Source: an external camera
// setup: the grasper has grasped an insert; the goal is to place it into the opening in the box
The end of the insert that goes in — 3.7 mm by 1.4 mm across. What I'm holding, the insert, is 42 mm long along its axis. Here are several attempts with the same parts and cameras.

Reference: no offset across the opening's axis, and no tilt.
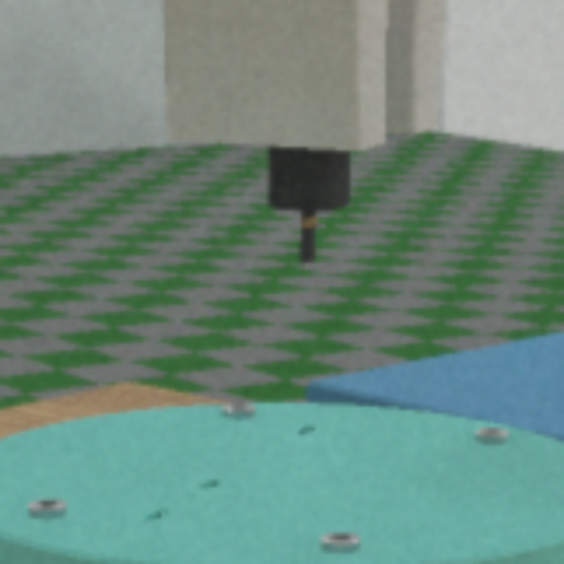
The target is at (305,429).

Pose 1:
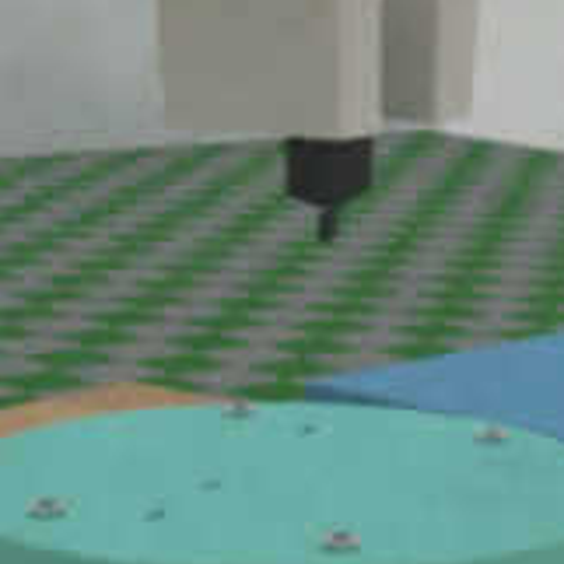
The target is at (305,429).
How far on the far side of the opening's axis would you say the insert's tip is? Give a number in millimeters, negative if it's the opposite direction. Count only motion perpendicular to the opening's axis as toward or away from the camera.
-1

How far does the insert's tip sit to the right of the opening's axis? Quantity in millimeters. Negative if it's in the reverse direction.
2

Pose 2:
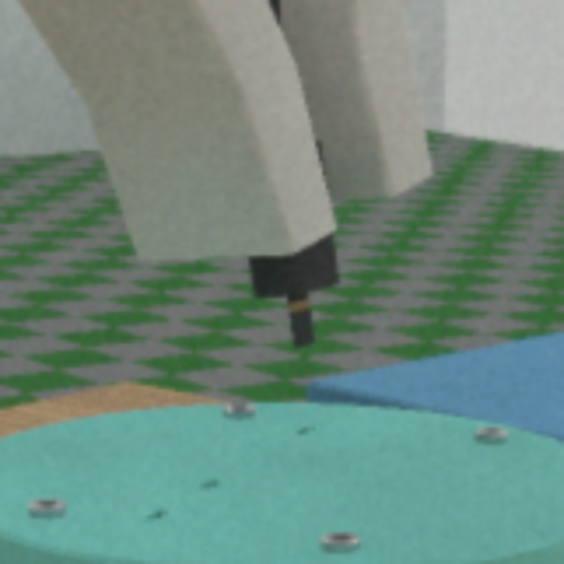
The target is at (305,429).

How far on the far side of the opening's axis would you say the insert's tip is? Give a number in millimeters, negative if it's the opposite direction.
-2

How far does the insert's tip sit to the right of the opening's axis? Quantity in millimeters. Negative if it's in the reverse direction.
0

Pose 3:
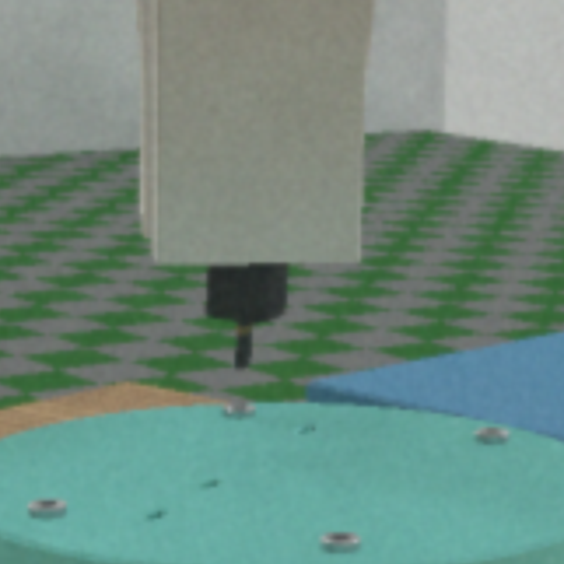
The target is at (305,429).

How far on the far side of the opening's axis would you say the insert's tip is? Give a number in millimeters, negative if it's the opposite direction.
7

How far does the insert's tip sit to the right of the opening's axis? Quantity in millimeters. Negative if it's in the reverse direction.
-8

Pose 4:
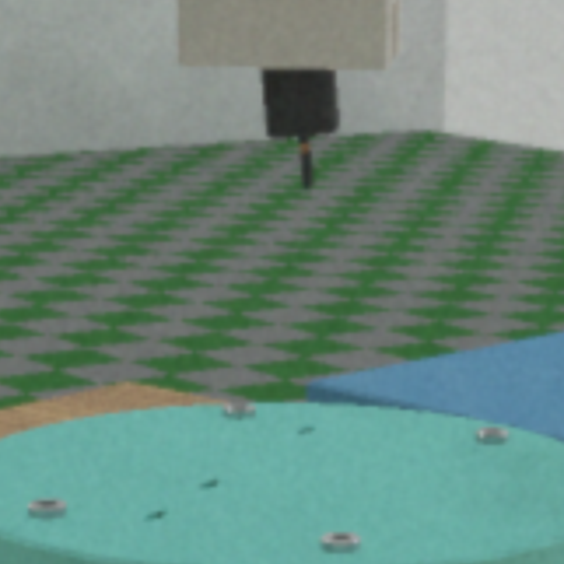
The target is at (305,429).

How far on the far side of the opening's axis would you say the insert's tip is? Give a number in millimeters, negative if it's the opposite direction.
0

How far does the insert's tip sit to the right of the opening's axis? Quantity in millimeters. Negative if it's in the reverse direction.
0

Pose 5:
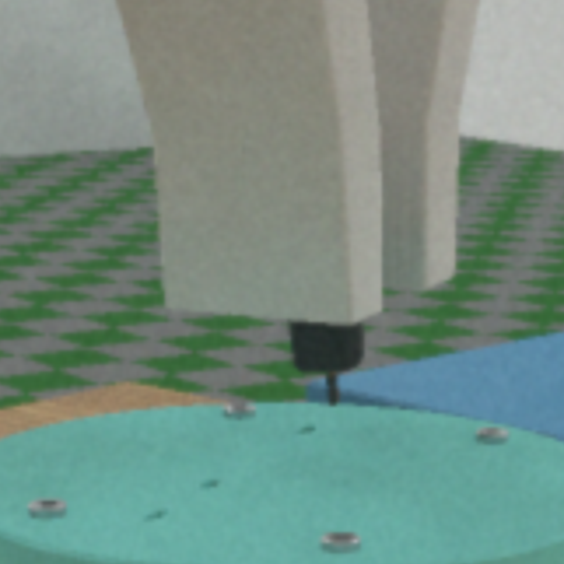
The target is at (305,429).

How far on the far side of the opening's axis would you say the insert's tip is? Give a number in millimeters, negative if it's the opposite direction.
2

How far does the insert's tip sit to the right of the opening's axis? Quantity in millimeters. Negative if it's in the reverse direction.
3

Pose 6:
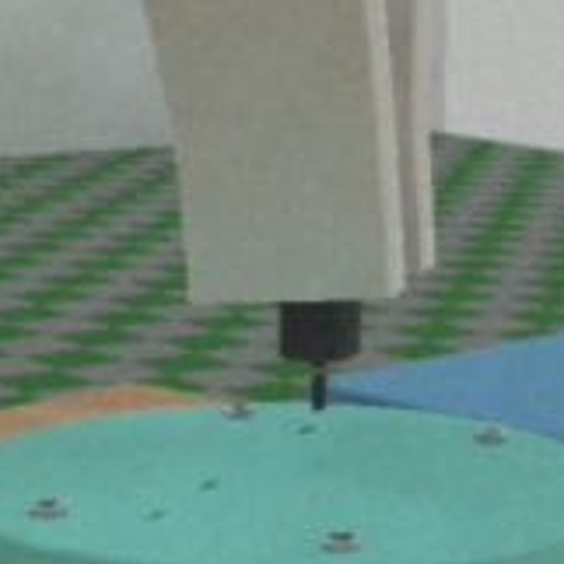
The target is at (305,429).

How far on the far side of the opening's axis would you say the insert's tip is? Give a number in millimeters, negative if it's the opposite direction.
-1

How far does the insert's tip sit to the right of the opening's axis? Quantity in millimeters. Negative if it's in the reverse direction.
2

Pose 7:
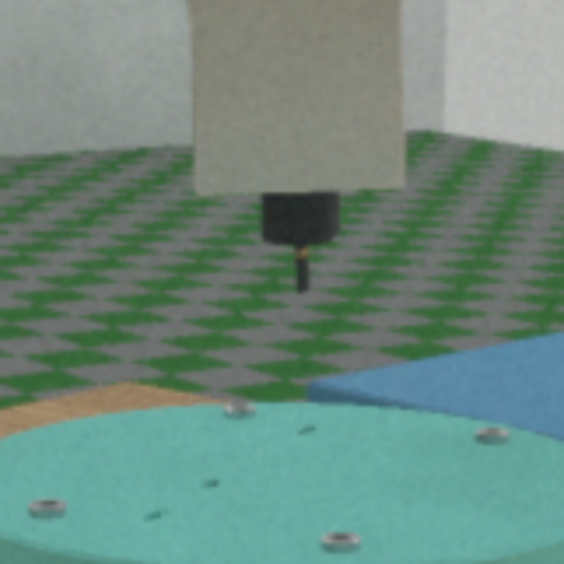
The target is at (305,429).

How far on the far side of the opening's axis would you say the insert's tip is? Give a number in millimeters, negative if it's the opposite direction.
2

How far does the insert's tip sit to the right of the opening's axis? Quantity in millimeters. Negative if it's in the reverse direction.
-1
